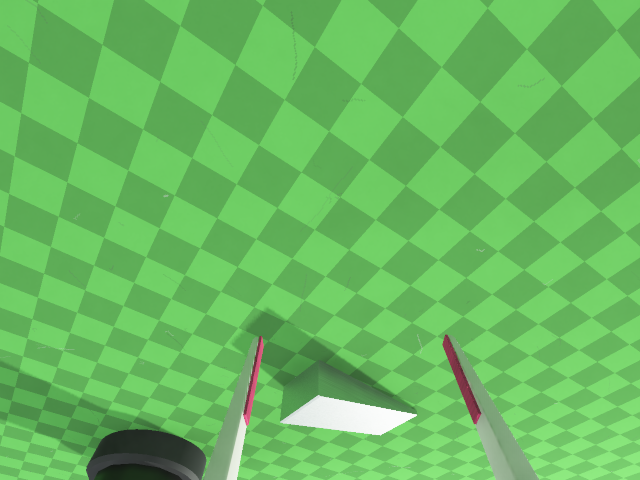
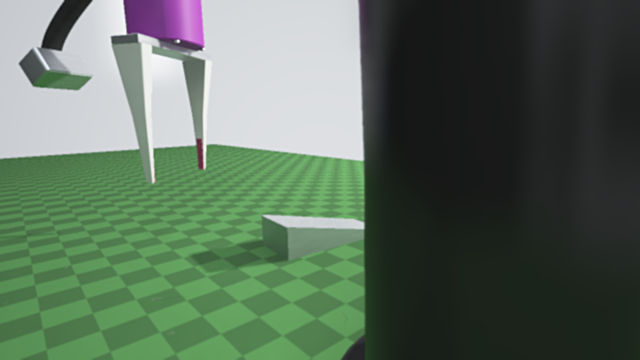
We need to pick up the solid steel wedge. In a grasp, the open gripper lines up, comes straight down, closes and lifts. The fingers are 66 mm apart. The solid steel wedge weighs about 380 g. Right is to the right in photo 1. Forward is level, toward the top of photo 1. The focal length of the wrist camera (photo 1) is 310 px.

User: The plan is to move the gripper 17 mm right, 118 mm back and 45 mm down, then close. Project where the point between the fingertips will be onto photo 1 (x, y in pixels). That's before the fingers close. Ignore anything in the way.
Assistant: [362, 401]

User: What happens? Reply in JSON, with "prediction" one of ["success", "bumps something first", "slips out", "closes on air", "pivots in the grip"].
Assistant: {"prediction": "bumps something first"}
